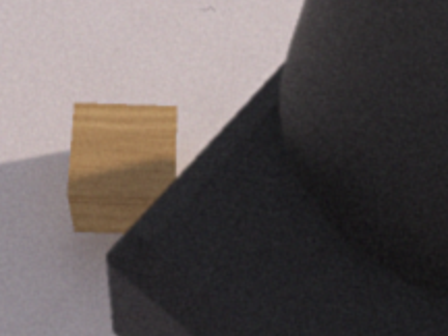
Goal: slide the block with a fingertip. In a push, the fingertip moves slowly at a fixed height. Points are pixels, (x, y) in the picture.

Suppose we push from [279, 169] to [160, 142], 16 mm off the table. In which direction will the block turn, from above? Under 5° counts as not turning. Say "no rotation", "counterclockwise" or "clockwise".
counterclockwise
